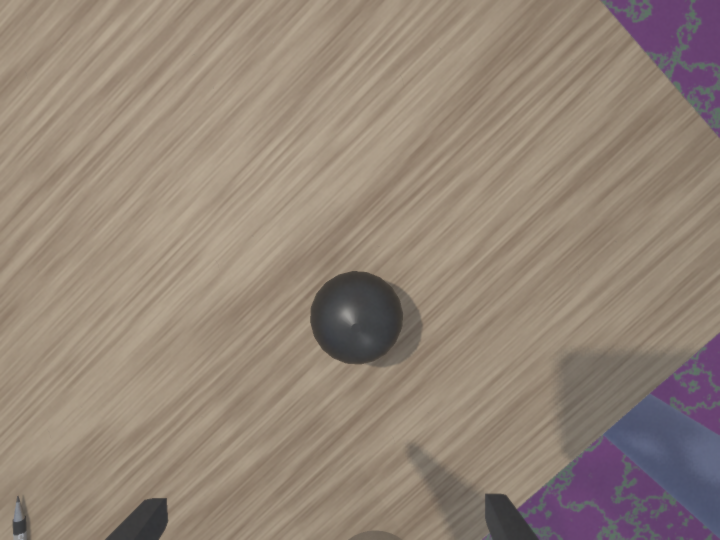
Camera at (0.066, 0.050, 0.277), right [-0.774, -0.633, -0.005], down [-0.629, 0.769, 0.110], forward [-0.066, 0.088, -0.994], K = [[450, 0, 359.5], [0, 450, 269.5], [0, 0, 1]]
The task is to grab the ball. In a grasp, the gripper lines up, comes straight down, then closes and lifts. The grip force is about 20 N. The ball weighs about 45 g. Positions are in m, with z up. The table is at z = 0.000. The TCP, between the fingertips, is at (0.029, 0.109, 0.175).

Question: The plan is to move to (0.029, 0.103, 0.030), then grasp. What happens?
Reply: It's held firmly, and lifts cleanly.

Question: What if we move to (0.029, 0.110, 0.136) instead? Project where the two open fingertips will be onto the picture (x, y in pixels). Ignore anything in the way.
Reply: (217, 434) and (450, 431)

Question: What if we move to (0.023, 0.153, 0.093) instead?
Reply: (199, 469) and (377, 467)
